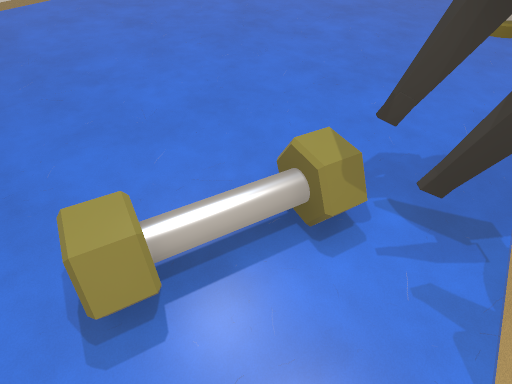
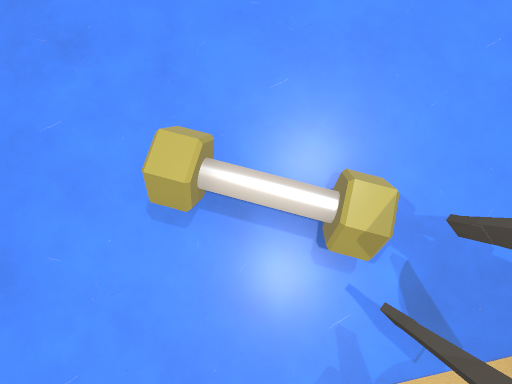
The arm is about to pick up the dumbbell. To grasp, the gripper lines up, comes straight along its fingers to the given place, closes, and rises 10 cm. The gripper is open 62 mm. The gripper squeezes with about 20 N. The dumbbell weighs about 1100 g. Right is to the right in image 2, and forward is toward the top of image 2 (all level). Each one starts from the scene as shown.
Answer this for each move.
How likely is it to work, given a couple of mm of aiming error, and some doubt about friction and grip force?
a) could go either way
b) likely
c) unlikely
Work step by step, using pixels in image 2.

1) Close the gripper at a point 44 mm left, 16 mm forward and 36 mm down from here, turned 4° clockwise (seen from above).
Open fingertips: (303, 272) and (359, 212)
Their height above the table: 21 mm
Way in: a finger hits the dumbbell at (392, 216).
Answer: c

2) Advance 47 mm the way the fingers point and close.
Open fingertips: (342, 278) and (392, 216)
Their height above the table: 14 mm
Way in: clear.
The fingers overlap it by 18 mm from their tips.
They meet a corner or a slope.
That's too steep for friction to hold.
Answer: c
